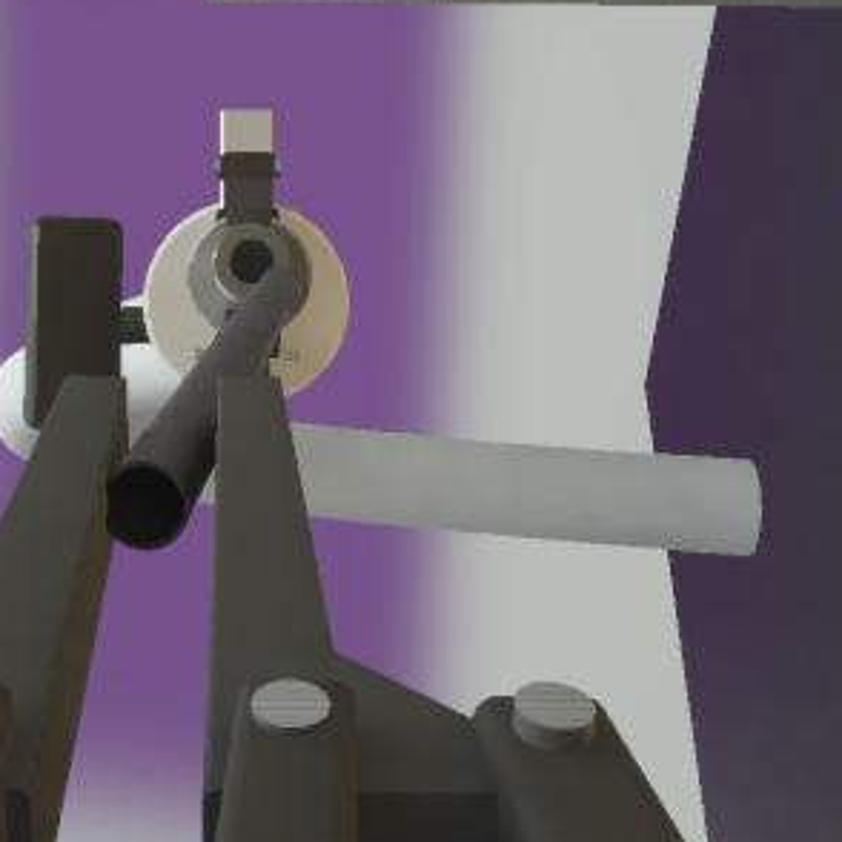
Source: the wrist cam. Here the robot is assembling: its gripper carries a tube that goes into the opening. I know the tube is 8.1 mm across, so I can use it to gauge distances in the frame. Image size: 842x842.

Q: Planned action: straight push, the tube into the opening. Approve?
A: No. Swing the tube's tail end 7 degrees right and 10 degrees toward the top of the picture, pivoting on its leading end. Move the tube 6 mm left and 6 mm toward the top of the picture. Then slide it straight in.
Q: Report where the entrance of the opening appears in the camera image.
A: (251, 261)
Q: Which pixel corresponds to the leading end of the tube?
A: (281, 285)
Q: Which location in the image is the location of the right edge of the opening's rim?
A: (274, 261)
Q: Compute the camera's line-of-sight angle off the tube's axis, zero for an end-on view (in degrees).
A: 9 degrees
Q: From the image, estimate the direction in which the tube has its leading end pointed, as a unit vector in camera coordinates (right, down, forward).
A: [0.13, -0.11, 0.99]
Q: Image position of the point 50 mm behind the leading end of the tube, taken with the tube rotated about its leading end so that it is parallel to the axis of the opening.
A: (291, 271)
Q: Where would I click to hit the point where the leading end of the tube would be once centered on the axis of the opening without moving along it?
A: (252, 257)
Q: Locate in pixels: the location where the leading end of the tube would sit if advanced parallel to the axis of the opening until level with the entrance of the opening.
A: (279, 288)
